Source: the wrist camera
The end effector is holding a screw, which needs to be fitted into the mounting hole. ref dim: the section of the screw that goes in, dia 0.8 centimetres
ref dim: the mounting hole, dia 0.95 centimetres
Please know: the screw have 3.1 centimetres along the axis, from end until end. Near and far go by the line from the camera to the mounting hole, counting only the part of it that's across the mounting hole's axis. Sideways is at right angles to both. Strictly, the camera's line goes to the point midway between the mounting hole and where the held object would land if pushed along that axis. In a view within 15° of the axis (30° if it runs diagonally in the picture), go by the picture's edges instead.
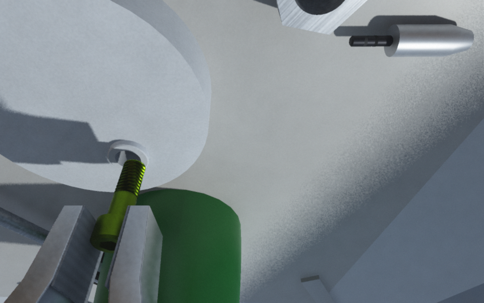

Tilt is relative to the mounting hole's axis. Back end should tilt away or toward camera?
toward
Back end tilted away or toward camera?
away
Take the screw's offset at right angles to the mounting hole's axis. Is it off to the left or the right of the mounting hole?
right
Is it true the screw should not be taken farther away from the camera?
No
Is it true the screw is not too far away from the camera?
Yes
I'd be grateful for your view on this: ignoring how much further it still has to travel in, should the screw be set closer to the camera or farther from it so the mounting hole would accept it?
farther
